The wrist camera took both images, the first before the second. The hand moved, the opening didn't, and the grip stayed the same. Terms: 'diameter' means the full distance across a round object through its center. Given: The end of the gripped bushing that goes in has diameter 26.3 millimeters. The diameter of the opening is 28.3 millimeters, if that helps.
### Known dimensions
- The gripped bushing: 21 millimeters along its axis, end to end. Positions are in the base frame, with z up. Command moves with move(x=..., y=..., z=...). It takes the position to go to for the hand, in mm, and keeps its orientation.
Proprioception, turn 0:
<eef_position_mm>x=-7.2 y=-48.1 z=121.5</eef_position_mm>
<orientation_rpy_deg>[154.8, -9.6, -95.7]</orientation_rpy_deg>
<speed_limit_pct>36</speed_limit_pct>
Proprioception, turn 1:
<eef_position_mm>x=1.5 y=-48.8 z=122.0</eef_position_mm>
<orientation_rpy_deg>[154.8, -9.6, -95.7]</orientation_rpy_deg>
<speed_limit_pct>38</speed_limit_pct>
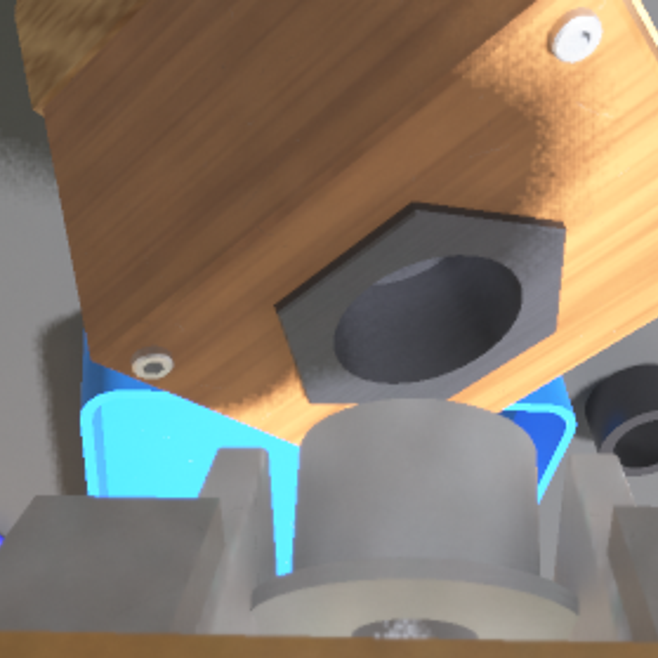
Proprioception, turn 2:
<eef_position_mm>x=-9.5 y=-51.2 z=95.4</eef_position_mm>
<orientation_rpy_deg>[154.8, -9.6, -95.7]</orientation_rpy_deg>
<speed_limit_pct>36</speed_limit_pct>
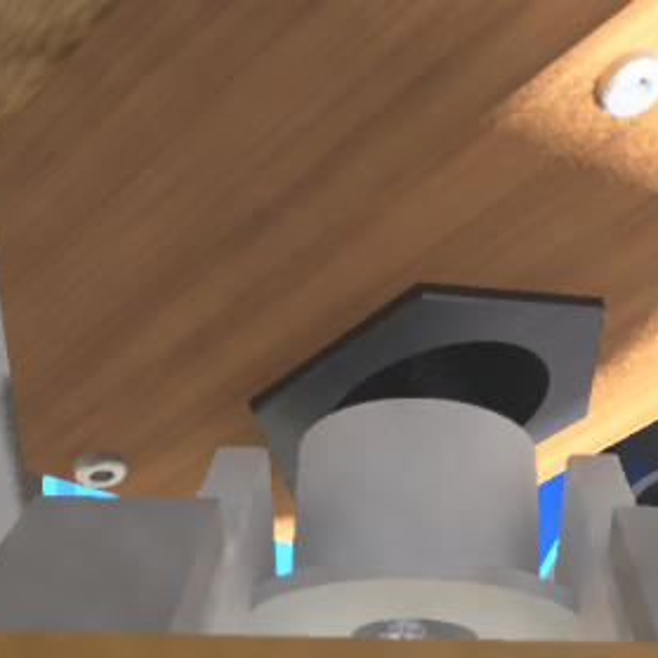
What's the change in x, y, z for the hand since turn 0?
x=-2.3 y=-3.1 z=-26.1
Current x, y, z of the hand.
x=-9.5 y=-51.2 z=95.4
